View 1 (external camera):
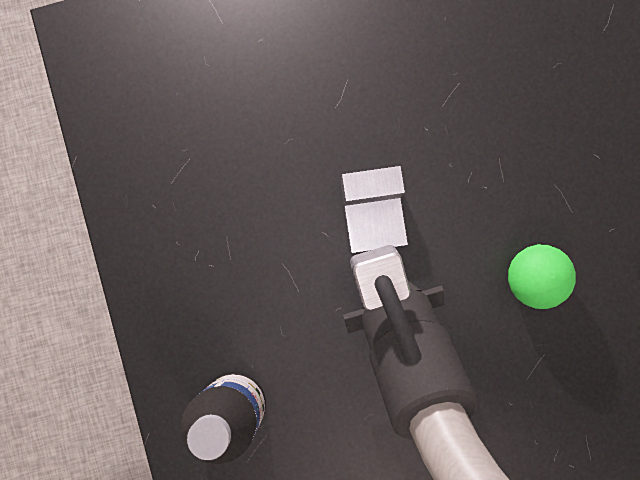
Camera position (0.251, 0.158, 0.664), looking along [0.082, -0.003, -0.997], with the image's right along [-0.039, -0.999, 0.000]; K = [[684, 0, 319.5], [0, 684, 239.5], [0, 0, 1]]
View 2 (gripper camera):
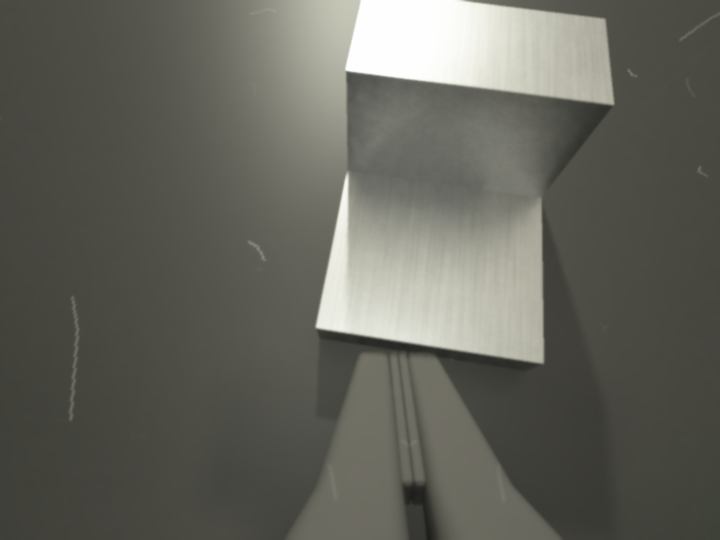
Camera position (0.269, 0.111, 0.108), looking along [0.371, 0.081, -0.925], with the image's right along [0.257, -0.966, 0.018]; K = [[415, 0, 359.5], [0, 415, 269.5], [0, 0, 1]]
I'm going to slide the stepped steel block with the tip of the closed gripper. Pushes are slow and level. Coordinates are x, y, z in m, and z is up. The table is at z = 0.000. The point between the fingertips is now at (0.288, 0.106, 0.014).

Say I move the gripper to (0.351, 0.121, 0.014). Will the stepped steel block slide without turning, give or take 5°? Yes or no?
No
